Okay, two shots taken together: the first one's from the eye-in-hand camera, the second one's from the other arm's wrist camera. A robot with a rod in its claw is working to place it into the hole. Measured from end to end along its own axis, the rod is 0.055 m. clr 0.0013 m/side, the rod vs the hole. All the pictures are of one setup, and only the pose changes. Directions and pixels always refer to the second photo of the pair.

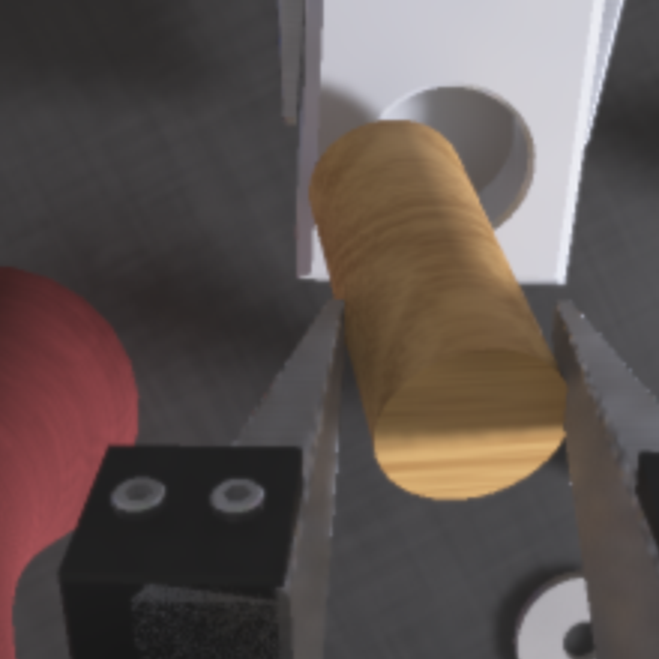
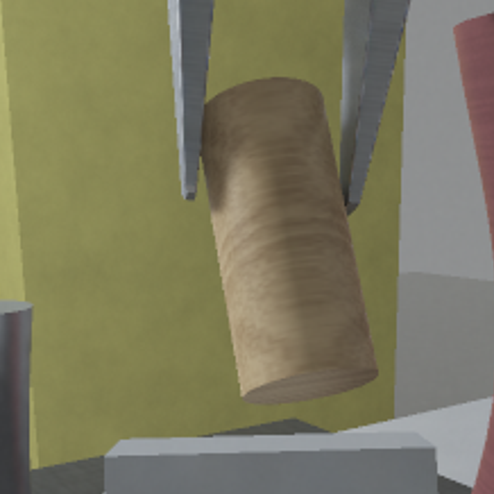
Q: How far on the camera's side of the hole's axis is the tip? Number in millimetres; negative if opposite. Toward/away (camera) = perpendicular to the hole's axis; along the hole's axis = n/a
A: -2

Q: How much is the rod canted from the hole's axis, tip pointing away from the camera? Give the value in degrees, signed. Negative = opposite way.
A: -8
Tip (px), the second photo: (310, 387)
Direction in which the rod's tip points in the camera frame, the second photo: [0.16, 0.97, -0.19]

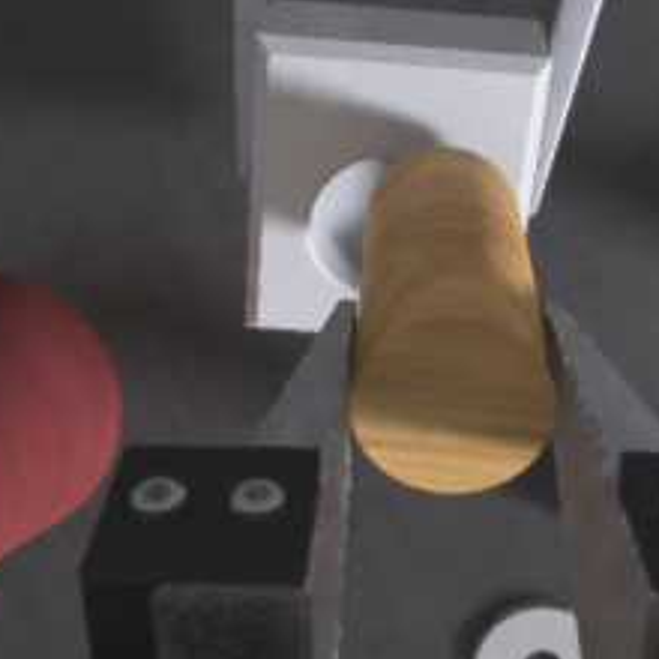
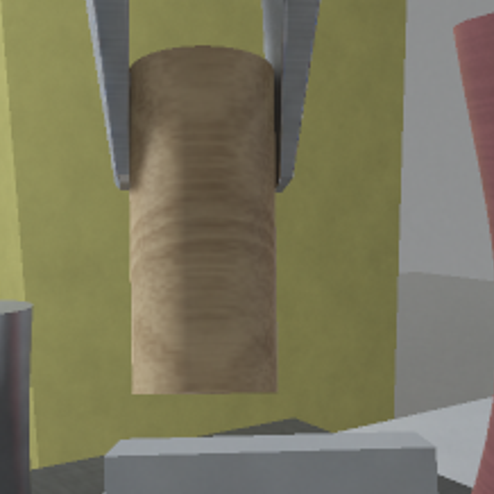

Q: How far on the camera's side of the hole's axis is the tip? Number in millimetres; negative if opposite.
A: +8

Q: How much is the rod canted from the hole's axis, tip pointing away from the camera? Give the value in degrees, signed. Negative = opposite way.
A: +3
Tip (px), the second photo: (205, 393)
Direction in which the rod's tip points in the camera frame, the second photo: [0.01, 1.00, 0.01]
